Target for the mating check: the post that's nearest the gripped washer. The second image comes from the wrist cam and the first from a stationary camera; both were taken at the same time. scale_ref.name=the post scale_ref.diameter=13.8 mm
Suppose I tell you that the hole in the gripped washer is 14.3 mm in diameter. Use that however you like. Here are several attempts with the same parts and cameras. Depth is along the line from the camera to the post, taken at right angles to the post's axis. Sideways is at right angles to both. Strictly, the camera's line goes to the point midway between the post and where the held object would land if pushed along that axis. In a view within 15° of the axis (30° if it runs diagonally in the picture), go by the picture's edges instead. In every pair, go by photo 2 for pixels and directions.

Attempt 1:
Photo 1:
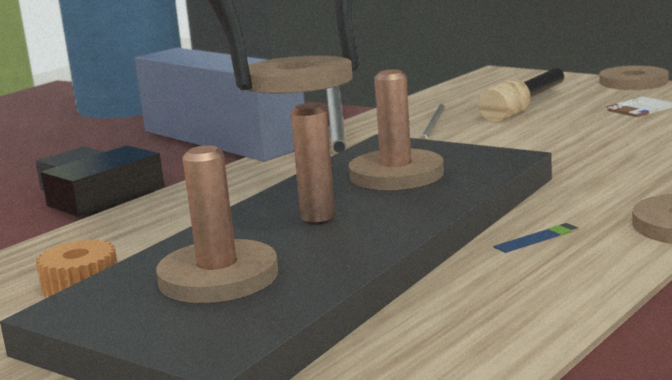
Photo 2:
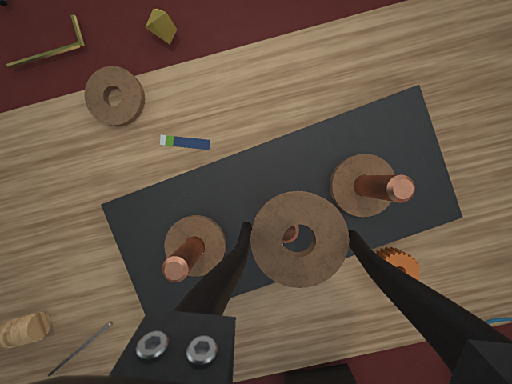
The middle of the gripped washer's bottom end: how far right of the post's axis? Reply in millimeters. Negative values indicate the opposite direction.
4
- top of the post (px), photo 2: (285, 230)
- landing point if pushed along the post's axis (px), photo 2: (293, 231)

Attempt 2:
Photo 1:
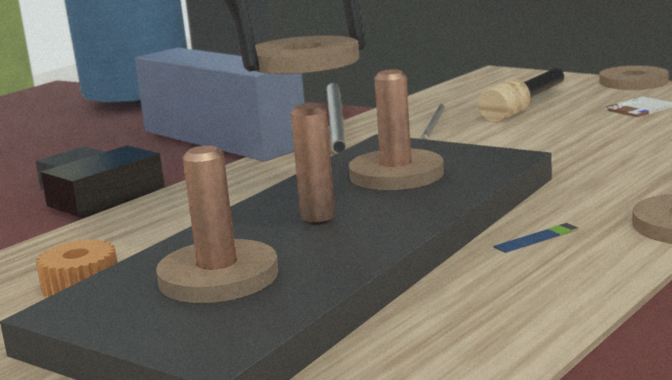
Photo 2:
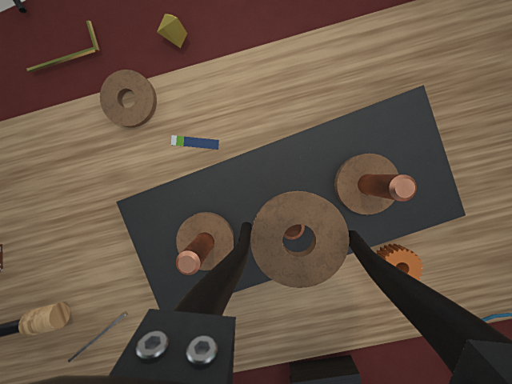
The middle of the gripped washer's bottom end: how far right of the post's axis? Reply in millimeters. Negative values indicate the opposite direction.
0
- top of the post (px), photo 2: (292, 227)
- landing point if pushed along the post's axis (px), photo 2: (292, 227)
